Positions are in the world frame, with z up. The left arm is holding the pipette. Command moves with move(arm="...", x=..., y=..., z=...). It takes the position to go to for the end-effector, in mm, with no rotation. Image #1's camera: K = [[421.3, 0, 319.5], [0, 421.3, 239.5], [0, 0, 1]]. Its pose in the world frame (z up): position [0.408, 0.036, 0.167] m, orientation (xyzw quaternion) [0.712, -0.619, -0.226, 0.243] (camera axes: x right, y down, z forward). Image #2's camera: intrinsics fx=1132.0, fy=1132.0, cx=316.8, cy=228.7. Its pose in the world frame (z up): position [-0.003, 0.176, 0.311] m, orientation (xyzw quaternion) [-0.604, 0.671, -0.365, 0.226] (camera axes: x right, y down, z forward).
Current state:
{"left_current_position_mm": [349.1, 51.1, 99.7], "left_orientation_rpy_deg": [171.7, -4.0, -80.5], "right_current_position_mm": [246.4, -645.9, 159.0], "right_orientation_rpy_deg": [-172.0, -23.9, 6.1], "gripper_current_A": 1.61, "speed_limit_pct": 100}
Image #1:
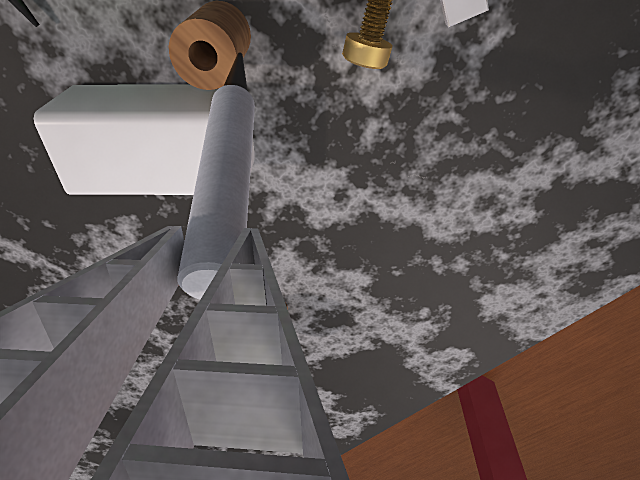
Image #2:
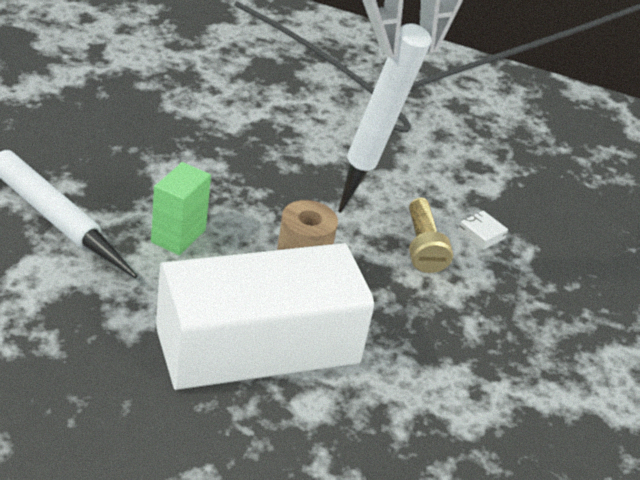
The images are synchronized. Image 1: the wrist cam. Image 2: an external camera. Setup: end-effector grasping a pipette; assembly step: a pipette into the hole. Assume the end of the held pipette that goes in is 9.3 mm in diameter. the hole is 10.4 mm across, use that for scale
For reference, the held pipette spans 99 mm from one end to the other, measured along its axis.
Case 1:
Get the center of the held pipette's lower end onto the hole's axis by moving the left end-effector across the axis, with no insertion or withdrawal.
move(arm="left", x=346.5, y=64.4, z=99.7)
